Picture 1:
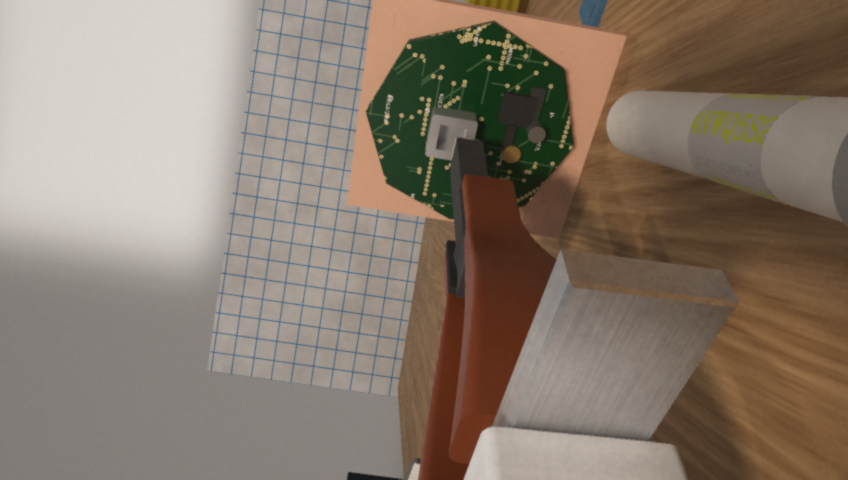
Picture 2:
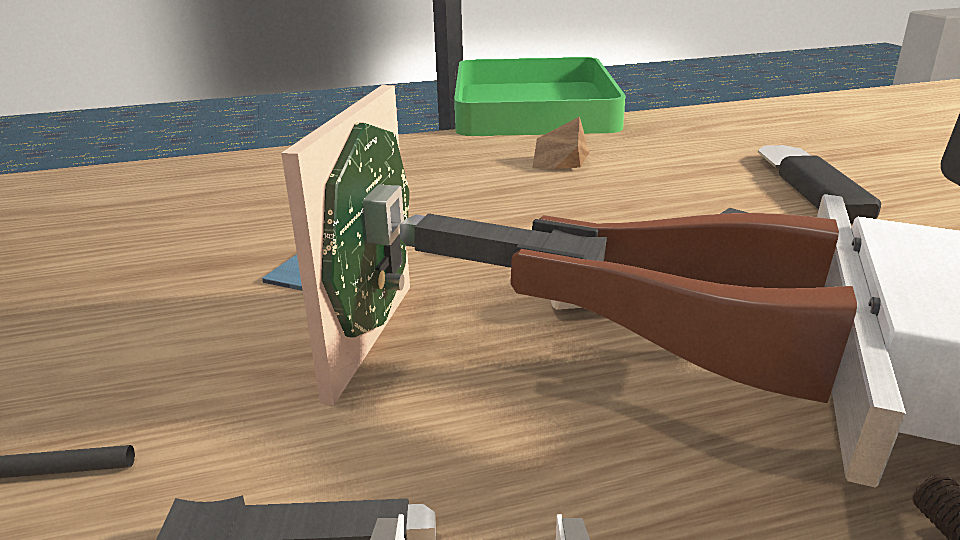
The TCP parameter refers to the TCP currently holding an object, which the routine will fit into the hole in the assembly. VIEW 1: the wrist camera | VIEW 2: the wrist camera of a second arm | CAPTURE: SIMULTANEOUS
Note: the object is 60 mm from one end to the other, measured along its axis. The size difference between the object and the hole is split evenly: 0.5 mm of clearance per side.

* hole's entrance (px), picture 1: (451, 139)
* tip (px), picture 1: (464, 144)
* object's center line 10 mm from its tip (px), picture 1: (466, 161)
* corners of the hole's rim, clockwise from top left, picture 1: (440, 124), (467, 129), (461, 153), (435, 149)
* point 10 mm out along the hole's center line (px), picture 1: (451, 152)
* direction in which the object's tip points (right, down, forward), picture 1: [-0.01, -0.62, 0.78]
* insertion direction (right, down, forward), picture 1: [0.02, -0.53, 0.85]
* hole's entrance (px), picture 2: (395, 215)
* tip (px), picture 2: (402, 228)
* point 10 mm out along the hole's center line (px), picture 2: (427, 217)
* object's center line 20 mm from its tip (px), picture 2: (465, 239)
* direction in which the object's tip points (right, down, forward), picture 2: [-0.95, -0.17, 0.27]
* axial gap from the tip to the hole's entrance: 2.0 mm
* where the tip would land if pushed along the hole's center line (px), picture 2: (396, 228)
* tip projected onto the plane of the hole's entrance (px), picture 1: (464, 141)
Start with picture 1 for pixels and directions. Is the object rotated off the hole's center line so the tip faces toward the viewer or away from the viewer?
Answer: toward
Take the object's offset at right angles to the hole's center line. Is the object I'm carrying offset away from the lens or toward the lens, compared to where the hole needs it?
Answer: It's offset away from the lens.
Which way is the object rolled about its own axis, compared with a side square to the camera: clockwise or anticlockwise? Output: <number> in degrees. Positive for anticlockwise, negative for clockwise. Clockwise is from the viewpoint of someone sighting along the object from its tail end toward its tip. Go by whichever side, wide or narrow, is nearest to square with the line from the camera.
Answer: -18
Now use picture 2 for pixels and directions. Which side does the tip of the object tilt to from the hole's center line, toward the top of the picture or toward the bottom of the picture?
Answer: up
